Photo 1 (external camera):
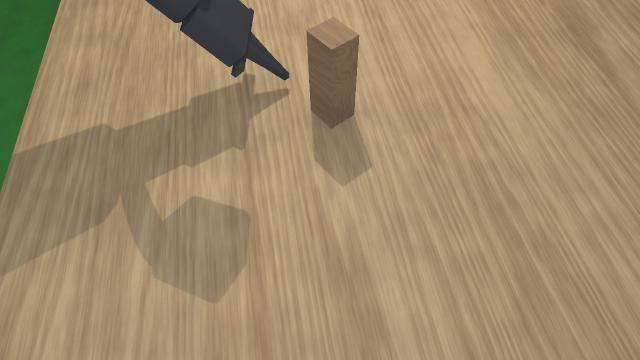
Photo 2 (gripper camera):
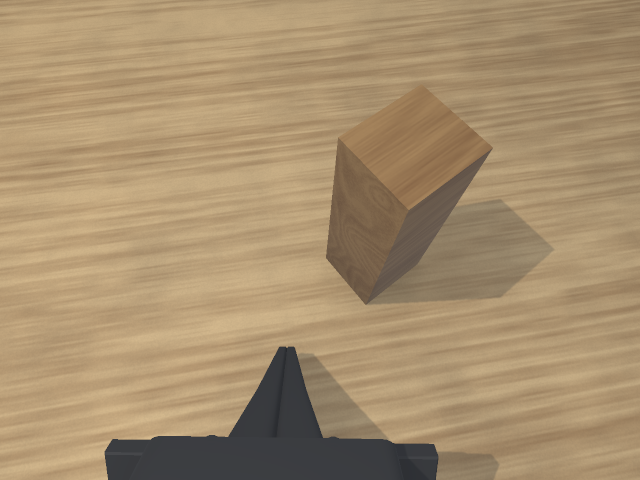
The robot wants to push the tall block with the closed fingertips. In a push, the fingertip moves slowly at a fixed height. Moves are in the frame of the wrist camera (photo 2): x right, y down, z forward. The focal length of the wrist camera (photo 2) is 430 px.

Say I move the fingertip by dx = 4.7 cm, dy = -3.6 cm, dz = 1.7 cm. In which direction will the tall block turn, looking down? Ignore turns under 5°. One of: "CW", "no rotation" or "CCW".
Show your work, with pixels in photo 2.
The push goes from (287, 353) to (390, 268).
In photo 2, it goes mostly right.
The center of mass is at (387, 217). Projected to the push's height, it's at (375, 251).
The push's line passes below the center of mass.
Pushing right, below the center of mass, turns it counterclockwise.
Answer: CCW

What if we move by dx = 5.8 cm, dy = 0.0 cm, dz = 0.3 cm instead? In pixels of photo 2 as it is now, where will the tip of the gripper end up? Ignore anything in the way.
(420, 351)

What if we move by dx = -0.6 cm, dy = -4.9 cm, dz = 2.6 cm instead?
(278, 238)

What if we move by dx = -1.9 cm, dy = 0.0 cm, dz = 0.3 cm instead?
(244, 351)

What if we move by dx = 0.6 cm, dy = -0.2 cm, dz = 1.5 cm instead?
(302, 340)
